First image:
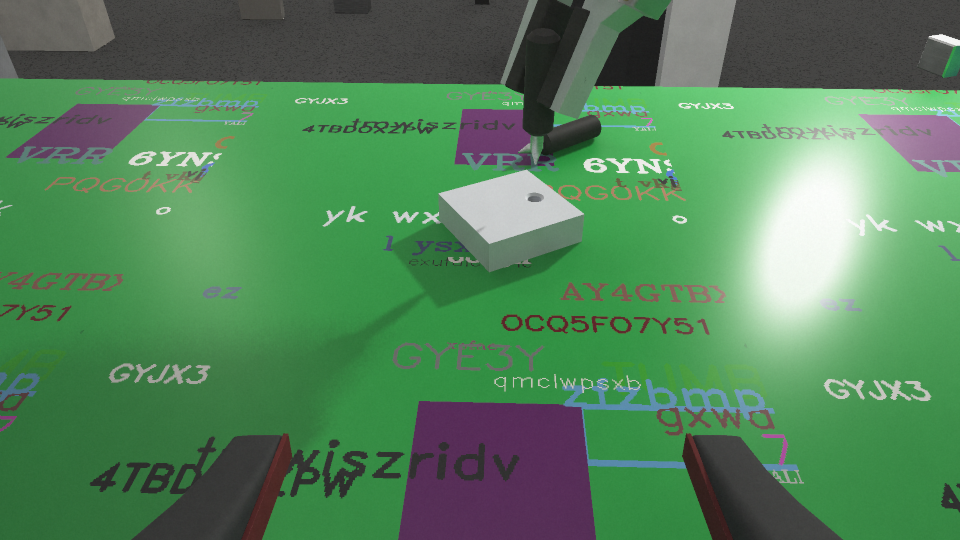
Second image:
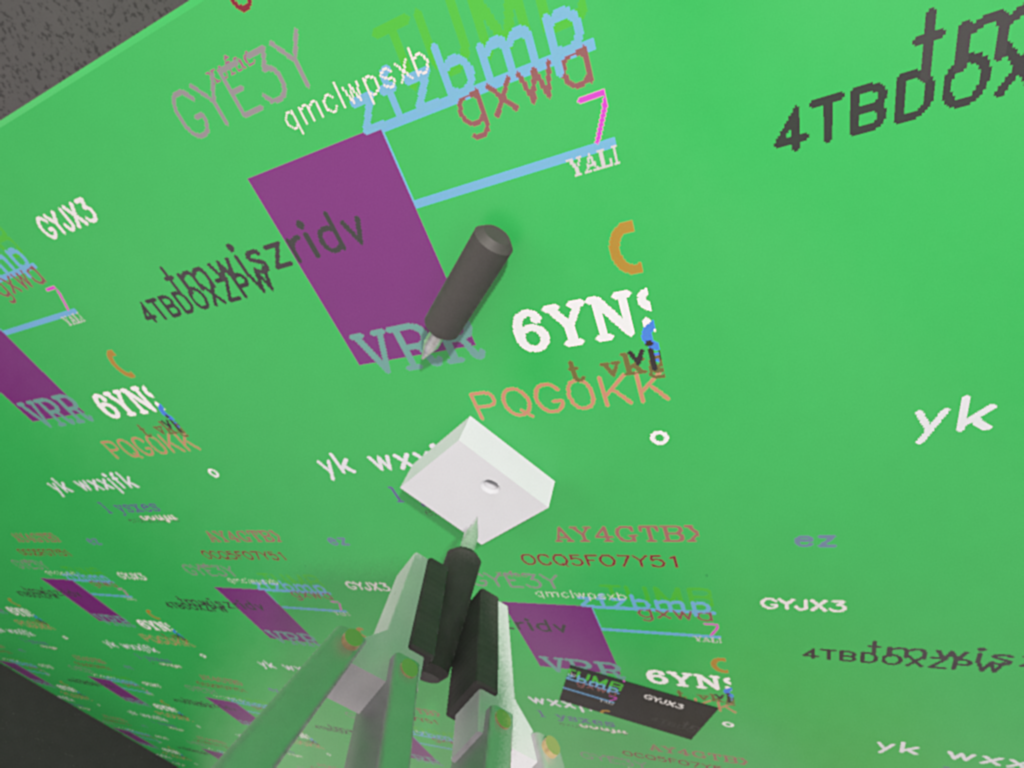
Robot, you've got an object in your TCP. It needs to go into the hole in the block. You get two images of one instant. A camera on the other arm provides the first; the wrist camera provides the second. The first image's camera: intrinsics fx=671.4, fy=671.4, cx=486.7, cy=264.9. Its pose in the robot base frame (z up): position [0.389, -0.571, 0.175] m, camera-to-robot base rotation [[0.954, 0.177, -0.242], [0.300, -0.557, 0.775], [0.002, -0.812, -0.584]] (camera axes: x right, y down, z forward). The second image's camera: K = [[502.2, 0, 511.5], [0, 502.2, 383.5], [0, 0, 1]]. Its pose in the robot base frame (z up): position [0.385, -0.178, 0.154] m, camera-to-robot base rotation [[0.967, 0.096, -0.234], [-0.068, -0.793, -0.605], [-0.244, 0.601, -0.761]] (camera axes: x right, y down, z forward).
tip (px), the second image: (477, 517)

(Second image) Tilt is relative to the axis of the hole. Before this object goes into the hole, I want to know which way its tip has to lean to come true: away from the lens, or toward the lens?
Away from the lens

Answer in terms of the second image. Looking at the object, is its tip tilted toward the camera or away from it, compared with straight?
toward
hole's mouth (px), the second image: (490, 486)
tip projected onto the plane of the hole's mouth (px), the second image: (488, 485)
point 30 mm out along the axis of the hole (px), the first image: (537, 131)
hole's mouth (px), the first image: (534, 197)

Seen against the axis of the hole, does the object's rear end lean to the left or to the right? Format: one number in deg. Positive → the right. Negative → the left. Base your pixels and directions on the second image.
2

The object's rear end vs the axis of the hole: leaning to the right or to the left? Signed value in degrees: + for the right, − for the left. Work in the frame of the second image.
2
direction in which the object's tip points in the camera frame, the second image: [0.22, -0.64, 0.74]
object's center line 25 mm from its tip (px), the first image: (539, 107)
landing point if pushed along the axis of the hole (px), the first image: (533, 196)

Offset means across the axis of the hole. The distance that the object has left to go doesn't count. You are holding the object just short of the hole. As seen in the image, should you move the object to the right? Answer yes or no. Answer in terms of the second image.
Yes

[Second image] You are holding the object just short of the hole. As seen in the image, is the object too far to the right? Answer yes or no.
No

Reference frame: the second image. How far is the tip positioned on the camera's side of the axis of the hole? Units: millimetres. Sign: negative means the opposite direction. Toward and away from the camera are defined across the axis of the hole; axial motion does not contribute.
0
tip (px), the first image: (535, 164)
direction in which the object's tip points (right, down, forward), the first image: [-0.01, 0.78, 0.63]
